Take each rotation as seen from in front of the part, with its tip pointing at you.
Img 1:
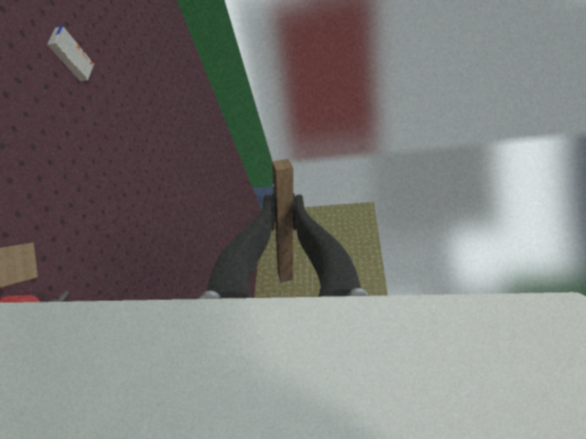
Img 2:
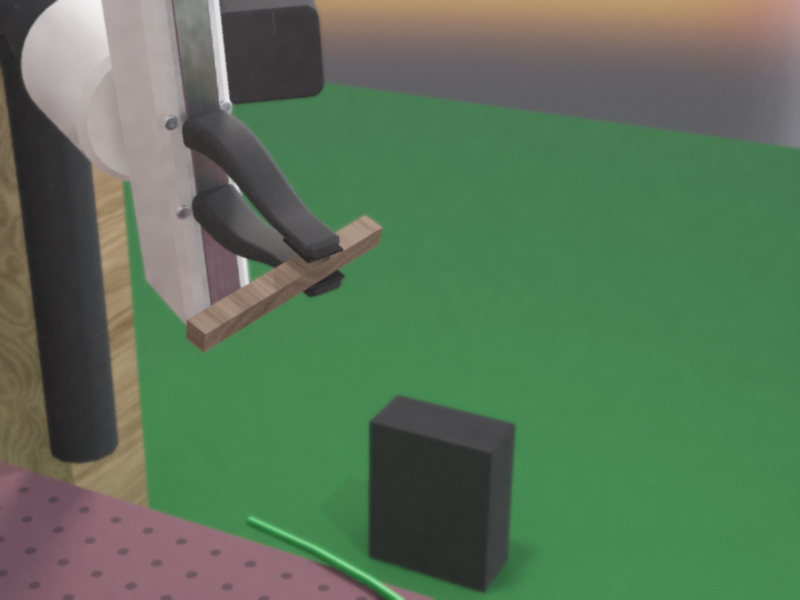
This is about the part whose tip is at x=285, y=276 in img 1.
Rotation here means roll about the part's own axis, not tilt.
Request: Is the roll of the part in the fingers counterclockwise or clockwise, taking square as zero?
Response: Clockwise

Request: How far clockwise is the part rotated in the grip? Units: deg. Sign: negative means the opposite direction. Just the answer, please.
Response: 15
